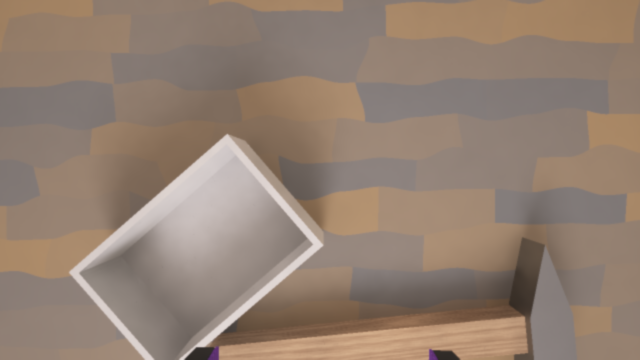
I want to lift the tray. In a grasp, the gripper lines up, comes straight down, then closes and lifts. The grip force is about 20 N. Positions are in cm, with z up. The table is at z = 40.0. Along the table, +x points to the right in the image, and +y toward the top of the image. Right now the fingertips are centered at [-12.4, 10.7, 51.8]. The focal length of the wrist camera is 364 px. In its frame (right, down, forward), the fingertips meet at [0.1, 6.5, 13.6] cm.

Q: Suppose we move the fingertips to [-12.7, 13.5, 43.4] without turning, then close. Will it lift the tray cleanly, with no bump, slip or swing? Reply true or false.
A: true
